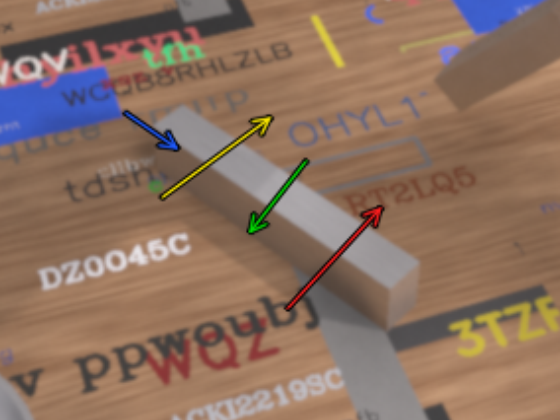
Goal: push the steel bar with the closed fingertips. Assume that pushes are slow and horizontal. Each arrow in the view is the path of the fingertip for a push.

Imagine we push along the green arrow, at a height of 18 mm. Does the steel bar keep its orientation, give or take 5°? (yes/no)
no
